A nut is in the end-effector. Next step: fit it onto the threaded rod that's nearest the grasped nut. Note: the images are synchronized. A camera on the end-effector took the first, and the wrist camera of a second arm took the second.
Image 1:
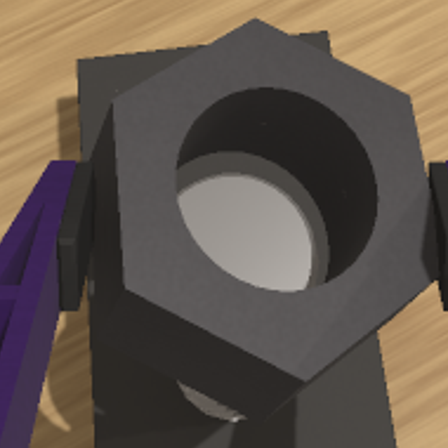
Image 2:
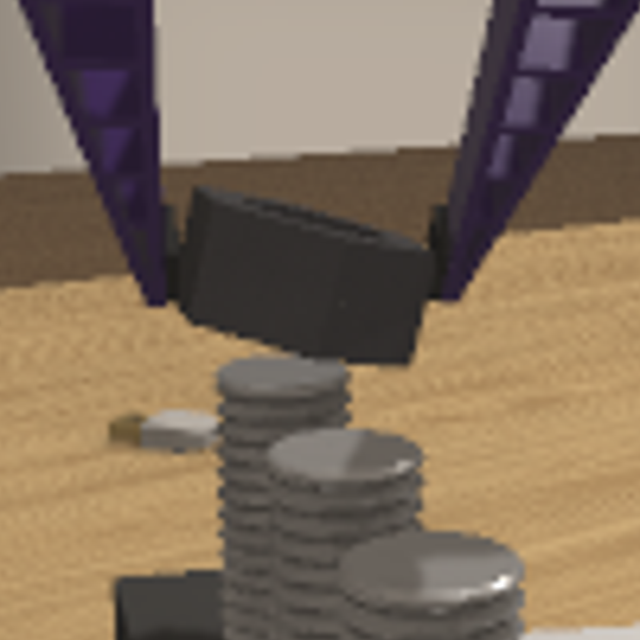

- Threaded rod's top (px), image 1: (231, 255)
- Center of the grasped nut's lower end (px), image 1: (237, 242)
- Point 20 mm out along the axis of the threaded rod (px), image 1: (228, 210)
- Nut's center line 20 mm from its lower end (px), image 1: (277, 185)
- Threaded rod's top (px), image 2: (283, 369)
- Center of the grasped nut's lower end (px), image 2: (288, 334)
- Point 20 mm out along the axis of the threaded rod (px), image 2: (281, 255)
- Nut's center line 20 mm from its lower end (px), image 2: (315, 221)
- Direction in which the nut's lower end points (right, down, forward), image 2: [-0.27, 0.95, 0.16]
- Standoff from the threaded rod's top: 6.3 mm
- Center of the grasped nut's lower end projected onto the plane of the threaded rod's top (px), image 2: (288, 369)
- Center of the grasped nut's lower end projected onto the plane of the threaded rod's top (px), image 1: (238, 255)
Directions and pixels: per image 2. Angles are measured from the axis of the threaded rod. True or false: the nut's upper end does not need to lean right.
true
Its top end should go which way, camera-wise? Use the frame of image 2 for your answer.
Toward the camera.
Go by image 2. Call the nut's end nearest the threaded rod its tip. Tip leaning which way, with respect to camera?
Toward the camera.
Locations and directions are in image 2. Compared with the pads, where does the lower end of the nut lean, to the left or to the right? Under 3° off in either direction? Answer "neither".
Left
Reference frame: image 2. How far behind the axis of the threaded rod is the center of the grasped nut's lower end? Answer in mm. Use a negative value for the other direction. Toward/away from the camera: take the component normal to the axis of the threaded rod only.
0.1
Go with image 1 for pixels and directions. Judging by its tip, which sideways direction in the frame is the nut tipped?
Left
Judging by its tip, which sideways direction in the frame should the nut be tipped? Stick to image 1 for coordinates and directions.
Right
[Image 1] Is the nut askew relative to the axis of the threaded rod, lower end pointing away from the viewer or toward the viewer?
Toward
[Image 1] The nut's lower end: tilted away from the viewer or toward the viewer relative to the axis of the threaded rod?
Toward
